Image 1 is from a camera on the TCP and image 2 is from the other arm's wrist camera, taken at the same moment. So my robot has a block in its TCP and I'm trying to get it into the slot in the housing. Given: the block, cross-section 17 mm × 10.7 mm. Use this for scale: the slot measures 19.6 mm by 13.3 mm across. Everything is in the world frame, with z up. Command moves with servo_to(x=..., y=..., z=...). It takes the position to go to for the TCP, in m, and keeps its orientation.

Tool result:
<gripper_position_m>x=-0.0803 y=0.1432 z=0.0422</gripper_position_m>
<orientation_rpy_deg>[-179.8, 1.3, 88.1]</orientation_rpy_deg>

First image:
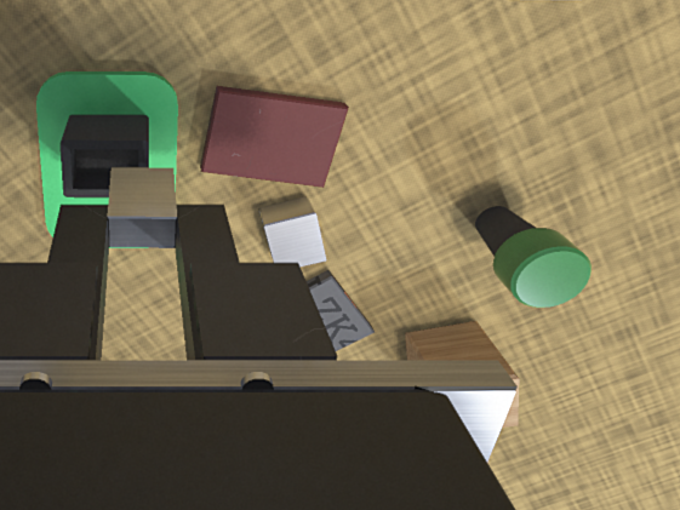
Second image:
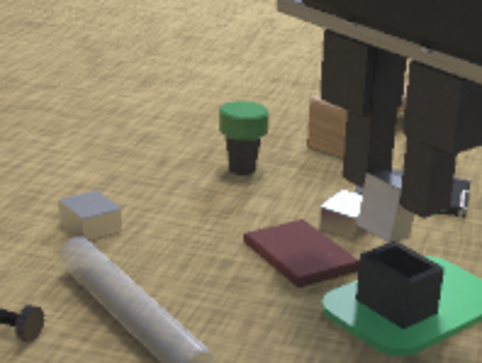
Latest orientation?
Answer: [-179.8, 1.3, 88.1]
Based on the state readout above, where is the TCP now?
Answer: x=-0.0803 y=0.1432 z=0.0422
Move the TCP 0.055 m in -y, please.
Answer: servo_to(x=-0.0803, y=0.0882, z=0.0422)
